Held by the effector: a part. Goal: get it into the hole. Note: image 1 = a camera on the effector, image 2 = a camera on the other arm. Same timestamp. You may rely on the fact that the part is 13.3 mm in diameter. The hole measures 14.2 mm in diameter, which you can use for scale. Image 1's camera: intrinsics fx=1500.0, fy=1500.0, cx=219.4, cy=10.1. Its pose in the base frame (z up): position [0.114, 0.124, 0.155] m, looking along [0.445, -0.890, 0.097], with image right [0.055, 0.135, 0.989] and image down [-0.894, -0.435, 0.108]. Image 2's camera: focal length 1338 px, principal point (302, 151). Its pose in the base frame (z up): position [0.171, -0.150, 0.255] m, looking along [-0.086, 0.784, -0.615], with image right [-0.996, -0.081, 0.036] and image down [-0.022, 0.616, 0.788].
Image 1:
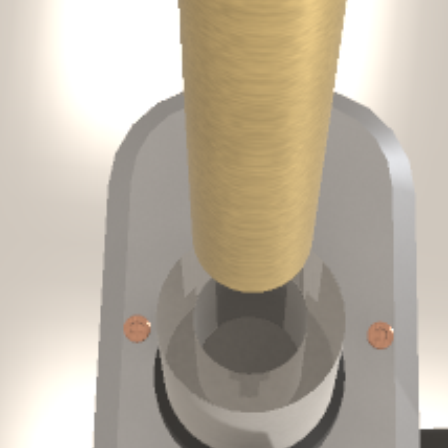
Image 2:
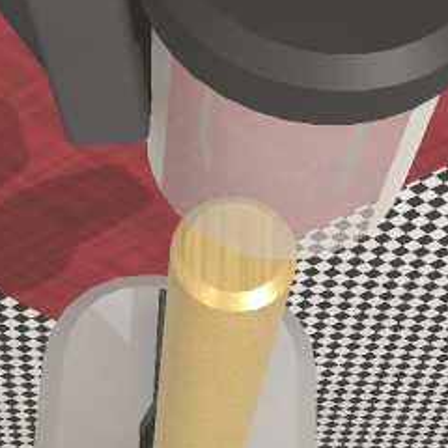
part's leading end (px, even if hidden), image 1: (252, 238)
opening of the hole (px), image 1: (250, 317)
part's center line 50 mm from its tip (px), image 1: (260, 27)
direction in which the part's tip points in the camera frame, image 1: [0.00, 0.48, 0.88]
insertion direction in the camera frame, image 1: [0.01, 0.48, 0.87]
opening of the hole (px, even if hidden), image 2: (278, 140)
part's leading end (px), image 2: (235, 246)
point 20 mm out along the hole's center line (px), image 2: (256, 238)
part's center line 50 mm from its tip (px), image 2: (206, 407)
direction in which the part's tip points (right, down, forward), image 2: [0.12, -0.50, -0.86]
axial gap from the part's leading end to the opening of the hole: 22.4 mm
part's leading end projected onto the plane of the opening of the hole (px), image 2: (257, 138)
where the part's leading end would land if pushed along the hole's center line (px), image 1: (250, 302)

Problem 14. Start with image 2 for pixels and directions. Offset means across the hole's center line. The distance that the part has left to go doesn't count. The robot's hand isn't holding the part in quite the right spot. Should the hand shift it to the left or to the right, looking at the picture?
It should shift it to the right.

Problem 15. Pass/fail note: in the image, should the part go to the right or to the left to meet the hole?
To the right

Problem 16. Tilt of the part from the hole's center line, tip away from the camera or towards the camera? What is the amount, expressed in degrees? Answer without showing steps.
away, 0.3°

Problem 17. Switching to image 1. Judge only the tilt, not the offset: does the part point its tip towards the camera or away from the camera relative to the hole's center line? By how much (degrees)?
away, 0.4°
